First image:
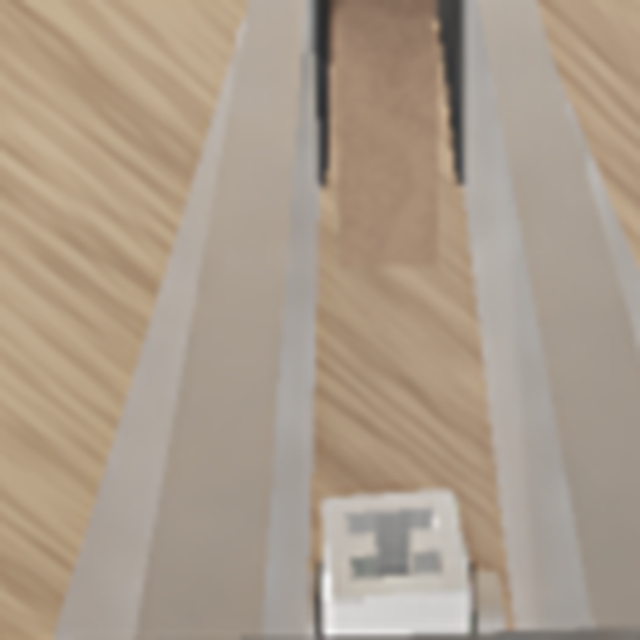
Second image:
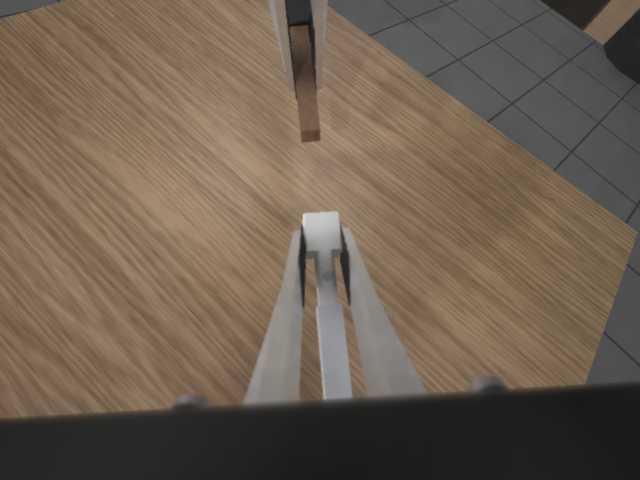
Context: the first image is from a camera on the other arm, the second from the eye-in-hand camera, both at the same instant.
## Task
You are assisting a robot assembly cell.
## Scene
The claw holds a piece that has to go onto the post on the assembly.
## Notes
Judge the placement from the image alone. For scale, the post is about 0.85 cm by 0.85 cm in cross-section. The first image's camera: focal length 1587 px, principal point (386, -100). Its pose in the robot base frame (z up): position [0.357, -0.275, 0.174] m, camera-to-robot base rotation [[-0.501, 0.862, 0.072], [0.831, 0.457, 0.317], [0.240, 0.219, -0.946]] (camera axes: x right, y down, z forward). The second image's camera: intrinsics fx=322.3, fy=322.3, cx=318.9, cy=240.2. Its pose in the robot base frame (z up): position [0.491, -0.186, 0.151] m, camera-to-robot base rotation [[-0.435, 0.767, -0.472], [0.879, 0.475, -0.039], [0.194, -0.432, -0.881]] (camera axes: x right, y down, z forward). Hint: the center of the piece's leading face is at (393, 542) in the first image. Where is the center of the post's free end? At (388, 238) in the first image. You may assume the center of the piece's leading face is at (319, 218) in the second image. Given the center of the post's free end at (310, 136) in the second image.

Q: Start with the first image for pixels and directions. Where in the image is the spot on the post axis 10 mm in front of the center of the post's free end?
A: (389, 331)

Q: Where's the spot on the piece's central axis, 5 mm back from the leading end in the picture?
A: (393, 581)

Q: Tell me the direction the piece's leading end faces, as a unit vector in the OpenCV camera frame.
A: [0.00, -0.93, -0.37]

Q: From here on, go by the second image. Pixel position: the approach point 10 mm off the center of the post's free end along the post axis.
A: (313, 156)

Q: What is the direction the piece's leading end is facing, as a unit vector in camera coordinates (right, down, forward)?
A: [-0.09, -0.96, 0.28]

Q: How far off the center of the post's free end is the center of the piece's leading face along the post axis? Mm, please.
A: 37 mm

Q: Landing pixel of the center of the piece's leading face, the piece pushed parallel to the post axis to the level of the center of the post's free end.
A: (310, 139)

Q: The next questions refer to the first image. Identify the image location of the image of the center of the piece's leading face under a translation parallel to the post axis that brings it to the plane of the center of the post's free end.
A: (387, 224)

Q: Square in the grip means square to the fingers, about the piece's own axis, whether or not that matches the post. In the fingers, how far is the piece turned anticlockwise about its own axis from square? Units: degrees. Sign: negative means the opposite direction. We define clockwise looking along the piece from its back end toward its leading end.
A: -4

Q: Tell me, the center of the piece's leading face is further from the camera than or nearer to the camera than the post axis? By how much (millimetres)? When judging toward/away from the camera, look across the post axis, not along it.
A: 2 mm further

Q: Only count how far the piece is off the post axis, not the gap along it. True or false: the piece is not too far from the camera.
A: False

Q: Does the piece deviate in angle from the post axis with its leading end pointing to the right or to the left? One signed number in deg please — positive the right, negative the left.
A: 1

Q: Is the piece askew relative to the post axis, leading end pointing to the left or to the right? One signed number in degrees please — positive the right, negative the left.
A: 1

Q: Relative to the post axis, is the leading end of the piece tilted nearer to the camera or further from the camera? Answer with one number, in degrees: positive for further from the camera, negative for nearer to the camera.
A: 0
